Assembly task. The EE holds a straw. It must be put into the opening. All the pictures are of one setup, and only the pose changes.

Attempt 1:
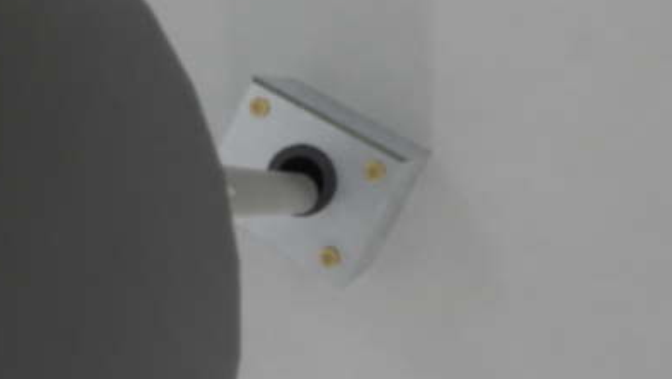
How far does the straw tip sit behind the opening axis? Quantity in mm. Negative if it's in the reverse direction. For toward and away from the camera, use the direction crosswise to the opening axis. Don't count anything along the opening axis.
1
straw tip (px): (297, 194)
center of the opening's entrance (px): (299, 180)
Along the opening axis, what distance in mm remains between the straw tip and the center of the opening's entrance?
Can't tell exactly when looking along the axis: about 0 to 22 mm. A look from the side would help.

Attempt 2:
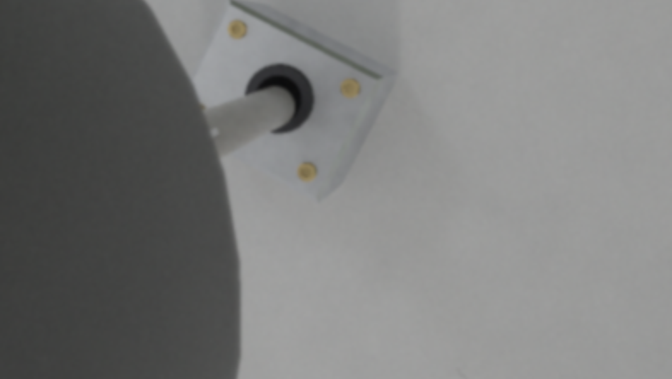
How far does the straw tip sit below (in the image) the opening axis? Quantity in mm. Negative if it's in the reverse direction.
1
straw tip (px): (274, 106)
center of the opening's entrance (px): (278, 98)
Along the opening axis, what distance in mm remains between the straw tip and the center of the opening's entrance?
Can't tell exactly when looking along the axis: about 4 to 29 mm. A look from the side would help.

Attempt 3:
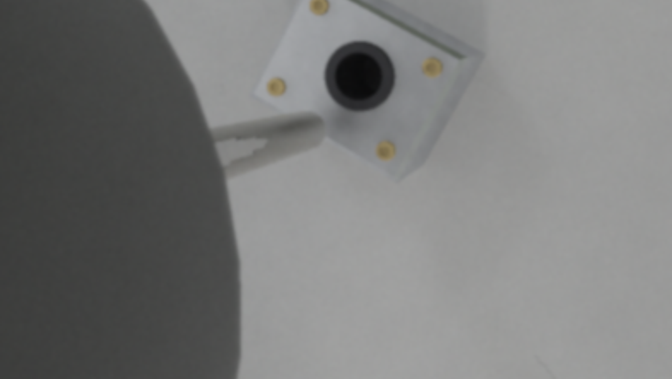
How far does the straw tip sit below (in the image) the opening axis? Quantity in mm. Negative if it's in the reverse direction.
11
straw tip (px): (306, 130)
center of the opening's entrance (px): (358, 76)
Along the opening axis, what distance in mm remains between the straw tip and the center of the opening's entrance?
Can't tell exactly when looking along the axis: about 8 to 33 mm. A look from the side would help.

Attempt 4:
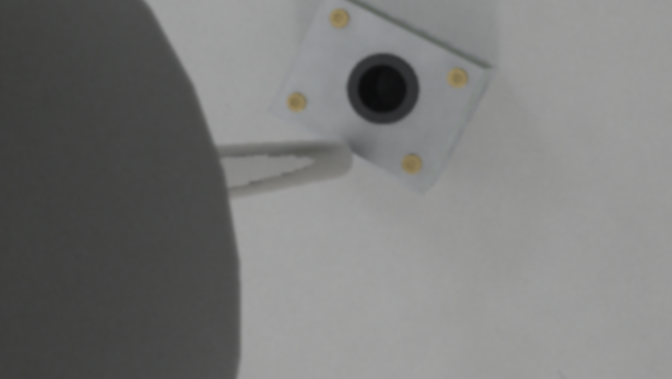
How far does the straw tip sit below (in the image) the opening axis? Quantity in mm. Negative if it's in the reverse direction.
15
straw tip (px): (333, 158)
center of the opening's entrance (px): (382, 89)
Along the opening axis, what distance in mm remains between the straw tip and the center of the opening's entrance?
Can't tell exactly when looking along the axis: about 5 to 30 mm. A look from the side would help.

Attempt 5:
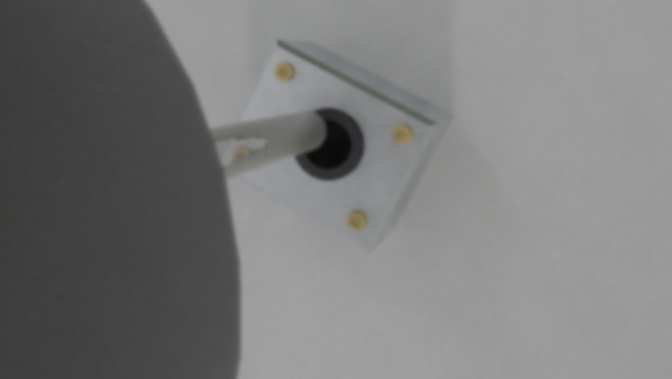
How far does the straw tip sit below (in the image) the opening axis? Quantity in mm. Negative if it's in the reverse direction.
-3
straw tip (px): (306, 130)
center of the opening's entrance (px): (326, 144)
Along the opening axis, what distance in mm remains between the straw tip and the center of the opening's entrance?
Can't tell exactly when looking along the axis: about 0 to 23 mm. A look from the side would help.

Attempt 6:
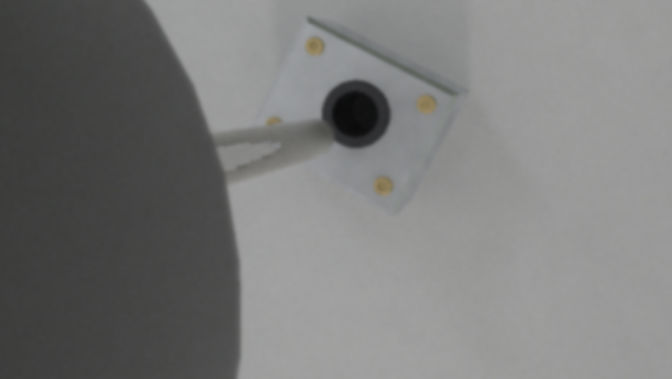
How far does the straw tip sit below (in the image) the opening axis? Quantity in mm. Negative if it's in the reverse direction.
4
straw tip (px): (314, 137)
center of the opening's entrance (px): (354, 114)
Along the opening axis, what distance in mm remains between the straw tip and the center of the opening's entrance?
Can't tell exactly when looking along the axis: about 14 to 40 mm. A look from the side would help.

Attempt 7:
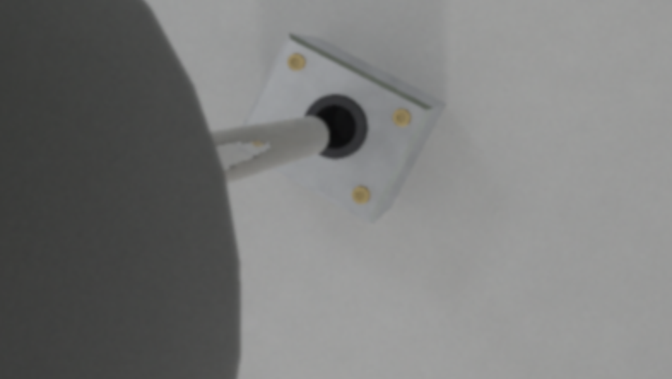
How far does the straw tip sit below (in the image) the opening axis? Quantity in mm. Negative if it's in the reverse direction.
1
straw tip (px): (308, 136)
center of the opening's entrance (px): (334, 126)
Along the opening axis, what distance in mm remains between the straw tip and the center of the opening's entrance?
Can't tell exactly when looking along the axis: about 26 to 53 mm. A look from the side would help.
